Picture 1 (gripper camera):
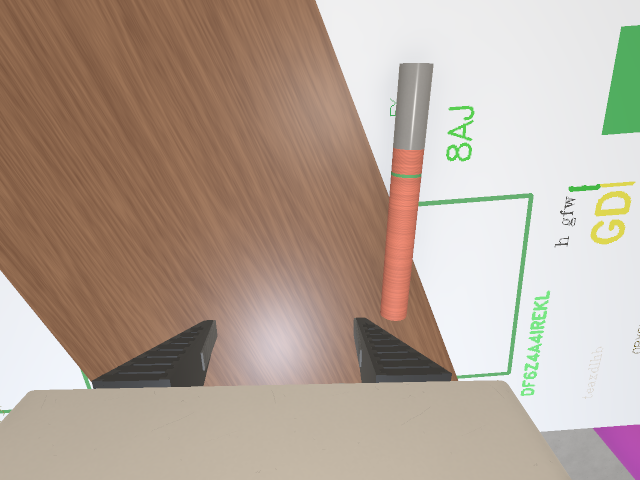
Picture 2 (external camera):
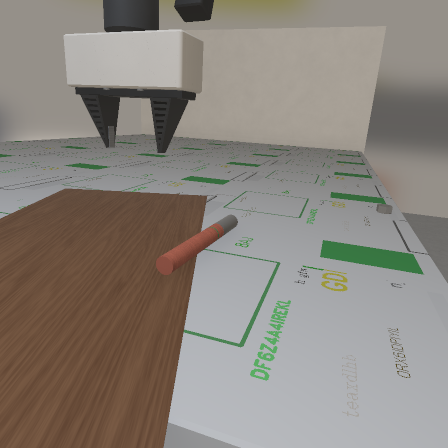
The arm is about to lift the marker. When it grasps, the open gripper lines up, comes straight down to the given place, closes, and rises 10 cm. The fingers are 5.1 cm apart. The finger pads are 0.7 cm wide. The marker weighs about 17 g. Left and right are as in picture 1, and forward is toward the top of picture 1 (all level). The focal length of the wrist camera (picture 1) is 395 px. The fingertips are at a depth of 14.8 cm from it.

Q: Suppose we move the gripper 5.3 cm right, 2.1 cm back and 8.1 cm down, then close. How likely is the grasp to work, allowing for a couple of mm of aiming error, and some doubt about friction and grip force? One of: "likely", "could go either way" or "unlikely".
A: could go either way

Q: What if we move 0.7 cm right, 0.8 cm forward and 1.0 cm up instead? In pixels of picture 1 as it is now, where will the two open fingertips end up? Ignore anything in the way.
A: (228, 323) and (377, 321)

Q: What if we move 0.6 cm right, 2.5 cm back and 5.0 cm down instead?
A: (254, 314) and (353, 312)

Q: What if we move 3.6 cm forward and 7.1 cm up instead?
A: (105, 387) and (403, 380)
